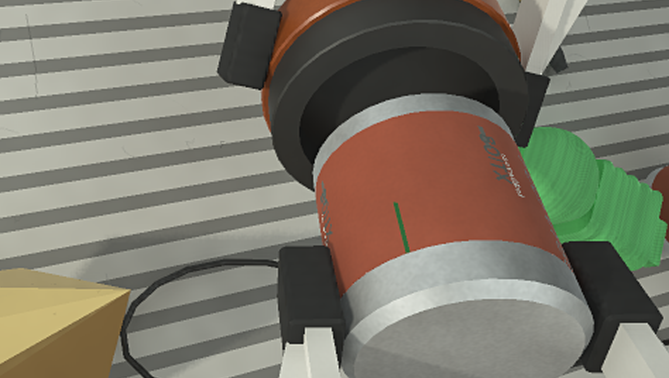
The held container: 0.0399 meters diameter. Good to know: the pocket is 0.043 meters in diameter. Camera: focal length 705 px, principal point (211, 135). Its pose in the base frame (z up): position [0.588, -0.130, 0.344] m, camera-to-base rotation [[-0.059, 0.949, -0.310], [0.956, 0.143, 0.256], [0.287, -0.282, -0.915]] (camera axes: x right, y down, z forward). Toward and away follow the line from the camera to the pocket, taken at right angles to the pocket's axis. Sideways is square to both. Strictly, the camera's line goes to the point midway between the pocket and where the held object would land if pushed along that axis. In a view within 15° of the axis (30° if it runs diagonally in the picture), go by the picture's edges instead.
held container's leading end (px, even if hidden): (409, 160)
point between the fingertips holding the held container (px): (439, 270)
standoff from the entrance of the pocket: 11.8 mm
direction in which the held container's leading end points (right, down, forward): [-0.01, -0.70, 0.71]
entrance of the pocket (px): (397, 125)

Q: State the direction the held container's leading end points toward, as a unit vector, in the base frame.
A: [-0.89, 0.08, -0.46]

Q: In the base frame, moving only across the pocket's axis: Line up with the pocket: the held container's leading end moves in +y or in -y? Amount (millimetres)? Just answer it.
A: +y, 0.5 mm
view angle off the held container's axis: 49°
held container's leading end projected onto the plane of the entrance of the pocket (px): (398, 121)
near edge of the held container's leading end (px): (392, 99)

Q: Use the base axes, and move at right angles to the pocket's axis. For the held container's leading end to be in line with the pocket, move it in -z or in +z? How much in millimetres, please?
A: -z, 1.1 mm
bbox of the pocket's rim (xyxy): [299, 47, 499, 189]
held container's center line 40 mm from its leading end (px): (459, 336)

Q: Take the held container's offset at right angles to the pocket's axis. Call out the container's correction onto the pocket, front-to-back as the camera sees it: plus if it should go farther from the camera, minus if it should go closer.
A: +1.3 mm

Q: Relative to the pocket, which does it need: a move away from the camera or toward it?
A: away
